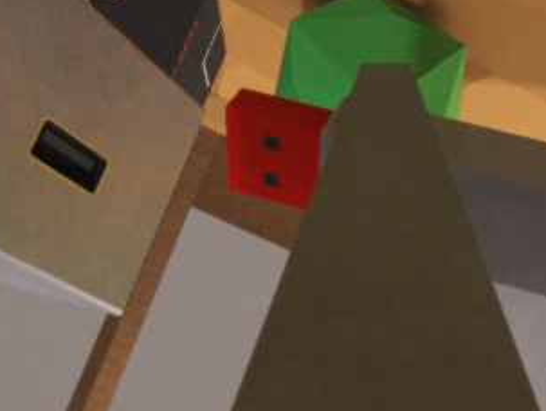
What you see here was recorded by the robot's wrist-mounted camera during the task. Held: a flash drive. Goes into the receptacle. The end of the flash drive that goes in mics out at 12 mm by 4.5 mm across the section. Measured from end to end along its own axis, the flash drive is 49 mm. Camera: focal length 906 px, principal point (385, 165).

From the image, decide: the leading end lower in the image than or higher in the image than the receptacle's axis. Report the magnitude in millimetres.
Higher, 5.3 mm
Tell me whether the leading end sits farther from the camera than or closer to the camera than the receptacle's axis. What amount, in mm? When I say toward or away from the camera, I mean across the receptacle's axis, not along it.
Farther, 0.4 mm
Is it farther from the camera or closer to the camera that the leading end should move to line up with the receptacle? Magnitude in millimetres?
Closer, 0.4 mm
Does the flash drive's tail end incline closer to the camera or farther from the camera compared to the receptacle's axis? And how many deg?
Farther, 16°
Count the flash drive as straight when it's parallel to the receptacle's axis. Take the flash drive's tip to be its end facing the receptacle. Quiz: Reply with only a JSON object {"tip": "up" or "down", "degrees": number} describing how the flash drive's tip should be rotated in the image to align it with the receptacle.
{"tip": "down", "degrees": 6}
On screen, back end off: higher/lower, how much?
Lower, 6°
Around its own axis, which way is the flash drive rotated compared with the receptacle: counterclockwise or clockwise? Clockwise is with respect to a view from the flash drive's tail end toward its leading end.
Clockwise
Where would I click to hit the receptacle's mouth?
(70, 157)
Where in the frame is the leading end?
(233, 138)
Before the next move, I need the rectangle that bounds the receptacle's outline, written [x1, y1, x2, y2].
[28, 117, 108, 195]
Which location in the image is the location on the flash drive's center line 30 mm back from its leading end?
(483, 204)
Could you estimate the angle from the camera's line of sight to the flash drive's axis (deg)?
69°
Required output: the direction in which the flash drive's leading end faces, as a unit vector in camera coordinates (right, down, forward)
[-0.95, -0.25, 0.19]
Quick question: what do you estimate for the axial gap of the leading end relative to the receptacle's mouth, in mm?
24.7 mm
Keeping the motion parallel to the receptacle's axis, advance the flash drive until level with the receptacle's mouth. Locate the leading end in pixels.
(79, 117)
